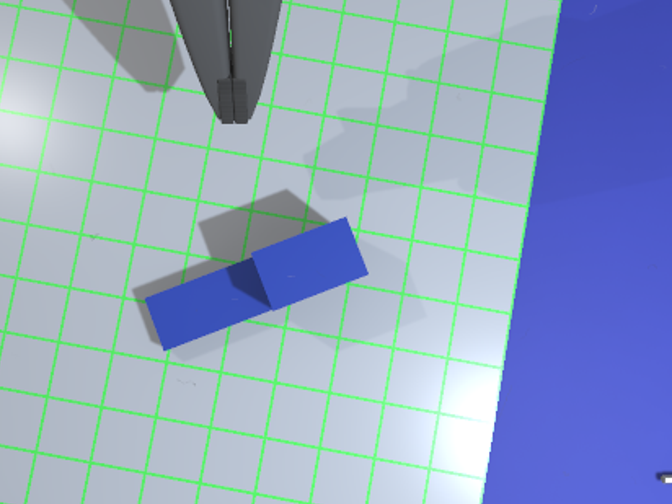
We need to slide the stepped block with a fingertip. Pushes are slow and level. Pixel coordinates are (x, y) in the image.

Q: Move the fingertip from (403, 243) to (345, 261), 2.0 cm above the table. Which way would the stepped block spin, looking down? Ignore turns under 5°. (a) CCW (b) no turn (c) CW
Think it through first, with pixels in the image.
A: In the image, it goes mostly left.
The center of mass is at (280, 276).
The push's line passes through the center of mass.
Pushing left, through the center of mass, slides it with almost no turn.
Answer: b
